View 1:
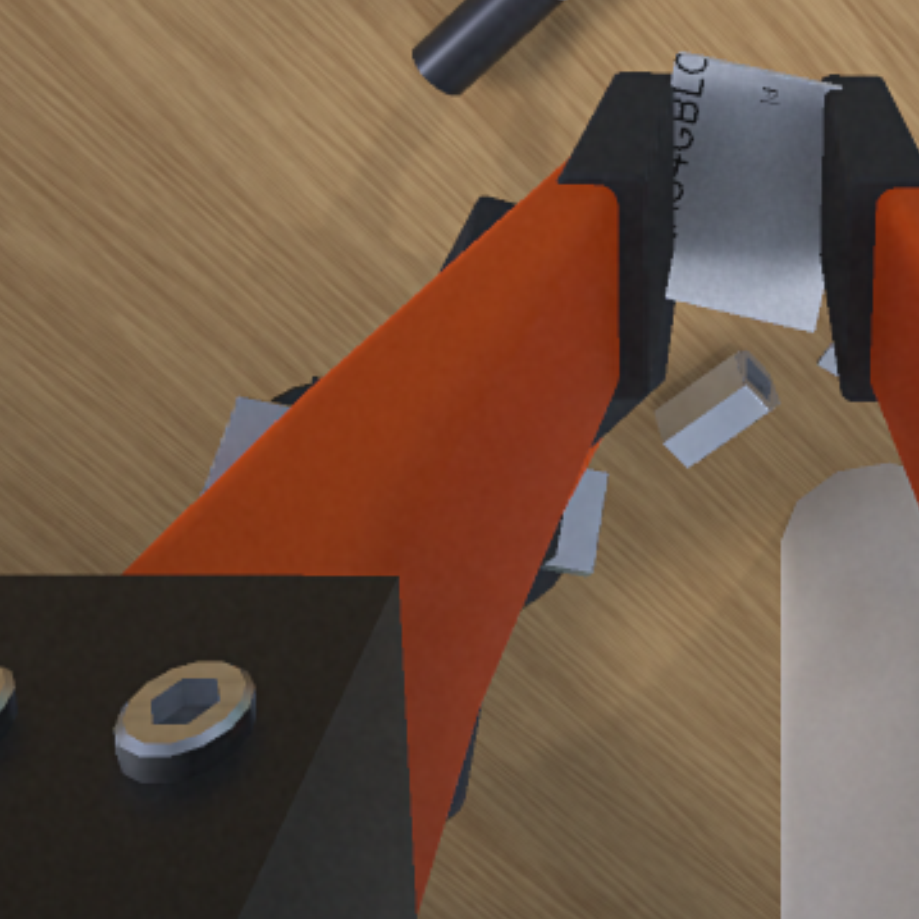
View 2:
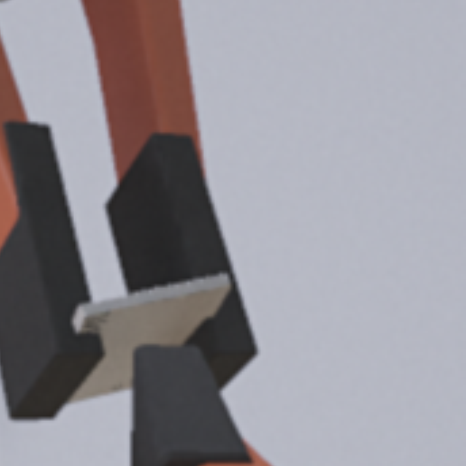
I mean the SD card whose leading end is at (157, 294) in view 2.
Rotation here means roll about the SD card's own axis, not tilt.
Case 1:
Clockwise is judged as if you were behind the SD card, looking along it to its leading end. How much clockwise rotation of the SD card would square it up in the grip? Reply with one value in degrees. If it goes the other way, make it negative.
-8

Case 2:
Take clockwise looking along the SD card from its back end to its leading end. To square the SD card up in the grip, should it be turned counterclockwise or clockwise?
counterclockwise
